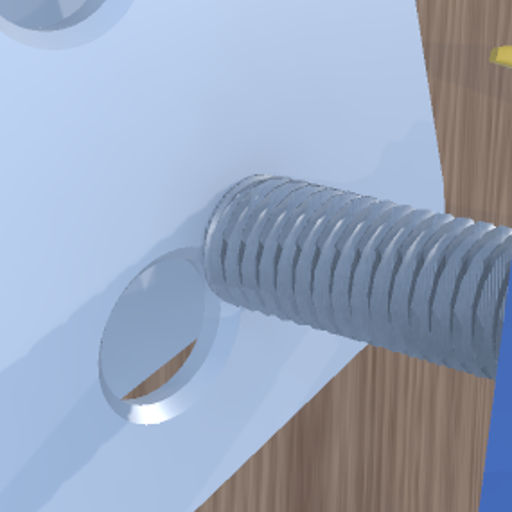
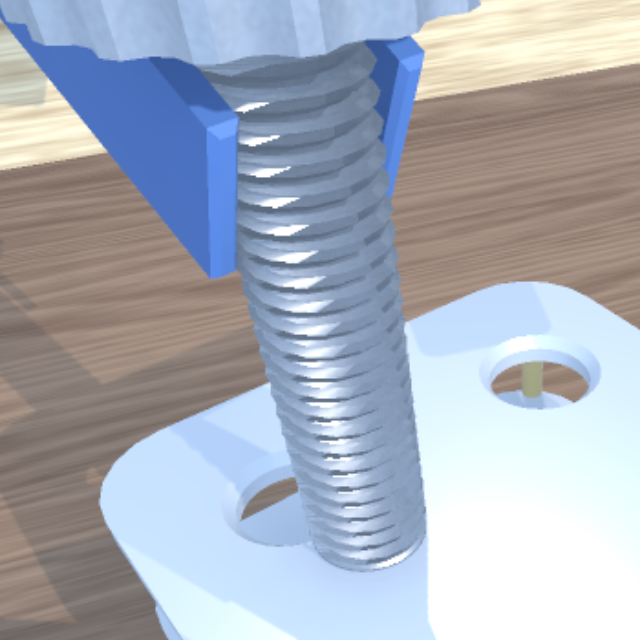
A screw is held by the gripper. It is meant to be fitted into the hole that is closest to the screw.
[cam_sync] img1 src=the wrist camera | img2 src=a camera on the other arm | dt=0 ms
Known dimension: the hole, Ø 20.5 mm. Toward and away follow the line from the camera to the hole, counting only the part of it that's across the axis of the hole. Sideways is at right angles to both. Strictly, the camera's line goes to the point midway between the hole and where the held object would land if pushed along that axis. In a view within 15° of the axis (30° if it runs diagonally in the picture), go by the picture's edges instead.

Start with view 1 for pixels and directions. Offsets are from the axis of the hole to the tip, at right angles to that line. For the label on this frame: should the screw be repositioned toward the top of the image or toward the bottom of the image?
Bottom
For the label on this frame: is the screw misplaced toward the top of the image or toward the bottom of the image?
Top
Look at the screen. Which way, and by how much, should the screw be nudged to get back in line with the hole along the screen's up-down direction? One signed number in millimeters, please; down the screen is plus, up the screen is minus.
+15.7 mm
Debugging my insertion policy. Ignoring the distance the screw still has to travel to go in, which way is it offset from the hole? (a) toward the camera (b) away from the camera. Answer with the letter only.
b
